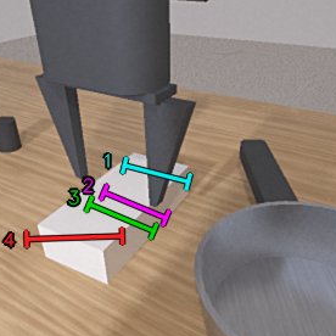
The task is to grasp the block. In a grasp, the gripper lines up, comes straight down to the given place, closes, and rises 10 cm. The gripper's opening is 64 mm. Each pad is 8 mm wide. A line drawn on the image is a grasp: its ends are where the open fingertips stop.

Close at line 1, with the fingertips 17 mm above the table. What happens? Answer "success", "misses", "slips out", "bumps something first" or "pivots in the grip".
success
